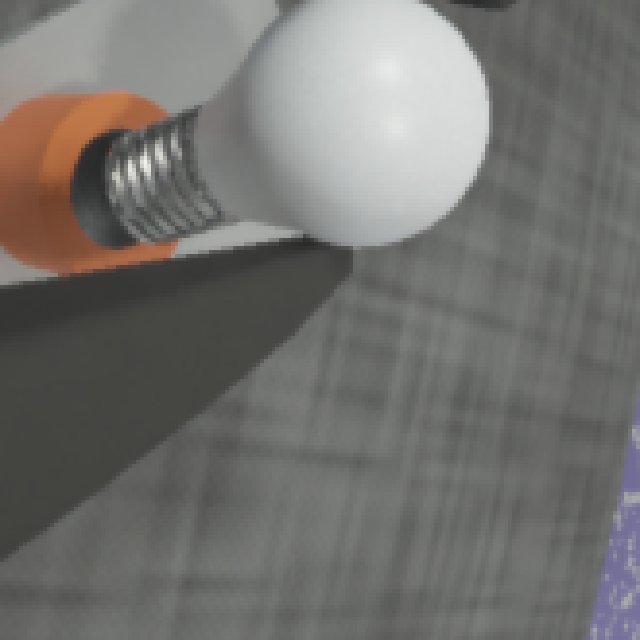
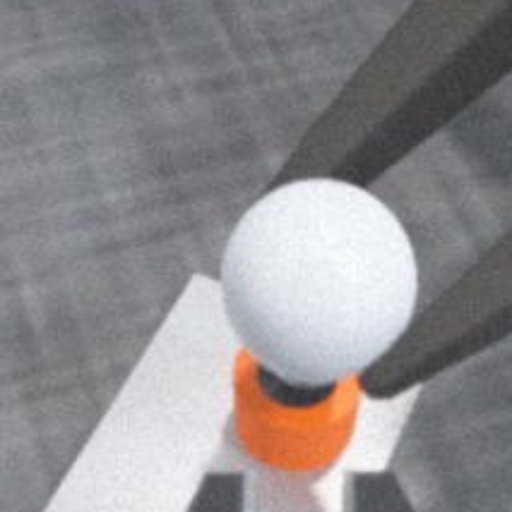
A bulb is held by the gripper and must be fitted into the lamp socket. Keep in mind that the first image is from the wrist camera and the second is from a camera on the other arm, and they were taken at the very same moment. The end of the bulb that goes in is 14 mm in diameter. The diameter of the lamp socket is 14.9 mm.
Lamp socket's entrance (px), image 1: (120, 188)
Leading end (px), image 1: (143, 189)
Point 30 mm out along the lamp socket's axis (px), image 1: (292, 203)
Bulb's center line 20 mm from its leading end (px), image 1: (280, 143)
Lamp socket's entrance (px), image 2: (298, 373)
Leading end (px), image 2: (305, 349)
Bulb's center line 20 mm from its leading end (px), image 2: (313, 310)
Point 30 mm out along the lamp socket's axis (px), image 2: (305, 252)
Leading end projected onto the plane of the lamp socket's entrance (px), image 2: (304, 371)
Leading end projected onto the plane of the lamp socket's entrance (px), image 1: (112, 186)
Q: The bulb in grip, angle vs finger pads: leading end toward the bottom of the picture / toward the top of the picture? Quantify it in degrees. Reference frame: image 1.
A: Down, 16.2 deg
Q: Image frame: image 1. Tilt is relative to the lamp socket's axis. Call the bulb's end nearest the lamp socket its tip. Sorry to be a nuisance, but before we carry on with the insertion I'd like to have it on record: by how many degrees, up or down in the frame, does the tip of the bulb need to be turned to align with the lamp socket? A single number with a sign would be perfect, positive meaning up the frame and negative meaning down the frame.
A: +17.5°
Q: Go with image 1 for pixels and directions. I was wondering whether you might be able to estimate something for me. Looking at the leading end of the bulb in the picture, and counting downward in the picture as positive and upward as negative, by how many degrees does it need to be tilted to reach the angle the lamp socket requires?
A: -17.5°
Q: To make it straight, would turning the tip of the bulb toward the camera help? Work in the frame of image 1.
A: No
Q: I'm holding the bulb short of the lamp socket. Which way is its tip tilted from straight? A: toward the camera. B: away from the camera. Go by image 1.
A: A
